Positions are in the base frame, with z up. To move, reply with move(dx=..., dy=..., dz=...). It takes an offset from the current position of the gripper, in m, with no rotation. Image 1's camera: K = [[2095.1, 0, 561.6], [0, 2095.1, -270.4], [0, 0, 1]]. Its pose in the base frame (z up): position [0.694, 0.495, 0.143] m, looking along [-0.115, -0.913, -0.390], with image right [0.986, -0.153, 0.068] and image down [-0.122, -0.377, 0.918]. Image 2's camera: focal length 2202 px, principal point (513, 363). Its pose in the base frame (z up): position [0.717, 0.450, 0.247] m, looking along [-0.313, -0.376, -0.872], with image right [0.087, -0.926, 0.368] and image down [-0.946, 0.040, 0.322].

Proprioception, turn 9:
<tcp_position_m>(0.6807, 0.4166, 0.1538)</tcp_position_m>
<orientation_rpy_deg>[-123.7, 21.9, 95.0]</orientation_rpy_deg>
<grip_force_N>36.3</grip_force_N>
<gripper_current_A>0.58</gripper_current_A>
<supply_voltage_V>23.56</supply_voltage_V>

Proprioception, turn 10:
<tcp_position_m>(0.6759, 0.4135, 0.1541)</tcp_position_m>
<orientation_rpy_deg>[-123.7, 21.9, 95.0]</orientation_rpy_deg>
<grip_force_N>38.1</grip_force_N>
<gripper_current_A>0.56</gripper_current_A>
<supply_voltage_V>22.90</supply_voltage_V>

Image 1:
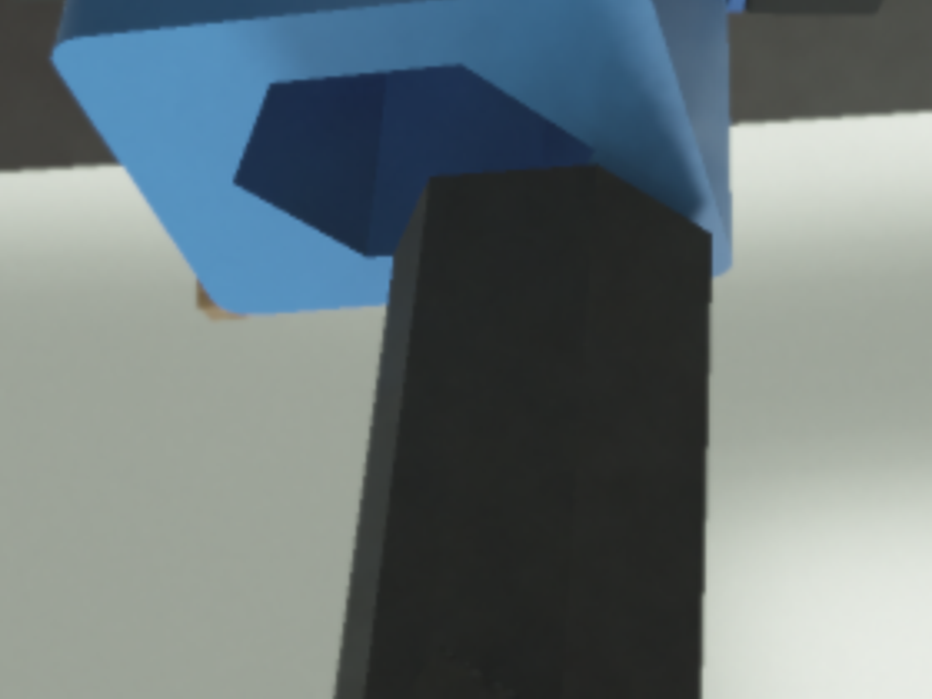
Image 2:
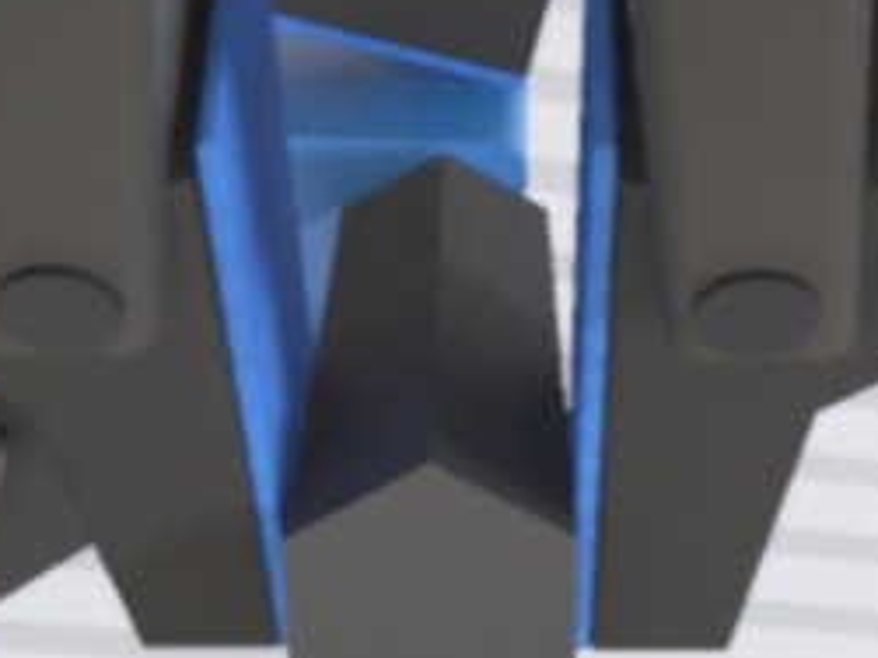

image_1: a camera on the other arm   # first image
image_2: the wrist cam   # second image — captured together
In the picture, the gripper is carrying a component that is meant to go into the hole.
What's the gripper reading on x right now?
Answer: 0.6759 m

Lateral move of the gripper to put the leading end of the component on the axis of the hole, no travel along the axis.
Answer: move(dx=-0.0049, dy=0.0055, dz=-0.0024)

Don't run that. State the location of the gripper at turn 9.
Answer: (0.6807, 0.4166, 0.1538)
